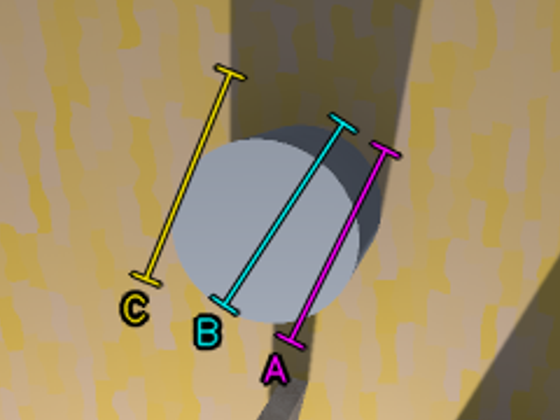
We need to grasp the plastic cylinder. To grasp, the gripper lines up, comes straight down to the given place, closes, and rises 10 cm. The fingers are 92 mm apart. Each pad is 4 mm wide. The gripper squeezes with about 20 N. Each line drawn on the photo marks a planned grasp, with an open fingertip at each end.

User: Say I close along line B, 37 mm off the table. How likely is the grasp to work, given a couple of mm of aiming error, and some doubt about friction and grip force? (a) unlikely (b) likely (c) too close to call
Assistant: b
